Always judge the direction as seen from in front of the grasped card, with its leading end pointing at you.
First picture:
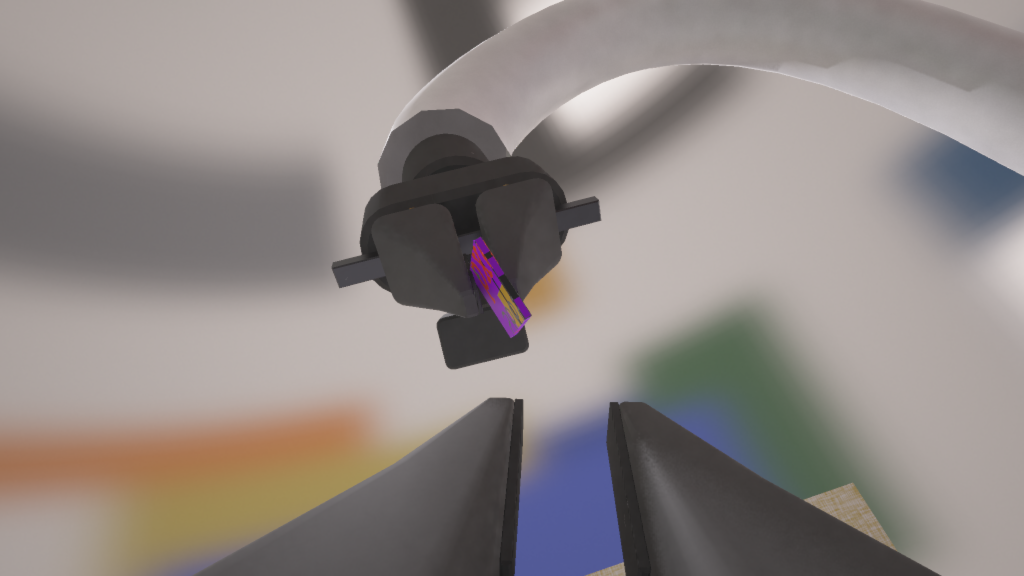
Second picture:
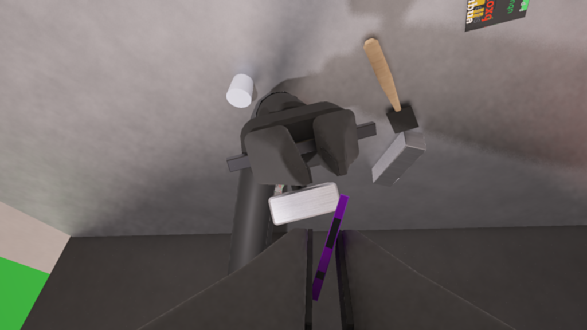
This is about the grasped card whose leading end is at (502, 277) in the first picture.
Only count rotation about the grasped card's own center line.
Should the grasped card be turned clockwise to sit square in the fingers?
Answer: yes
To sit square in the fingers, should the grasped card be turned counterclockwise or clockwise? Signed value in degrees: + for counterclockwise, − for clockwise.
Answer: -17
